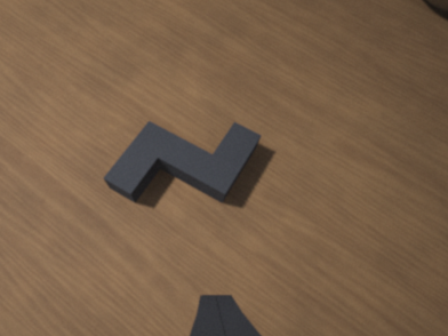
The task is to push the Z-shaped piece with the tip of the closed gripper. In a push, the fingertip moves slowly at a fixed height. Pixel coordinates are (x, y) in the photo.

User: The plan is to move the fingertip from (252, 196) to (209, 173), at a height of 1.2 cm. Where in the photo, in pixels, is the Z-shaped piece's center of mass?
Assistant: (185, 161)

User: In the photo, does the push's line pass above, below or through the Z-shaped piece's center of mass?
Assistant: Through it

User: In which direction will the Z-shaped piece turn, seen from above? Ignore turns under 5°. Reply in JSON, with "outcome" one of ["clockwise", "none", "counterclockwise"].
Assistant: {"outcome": "none"}
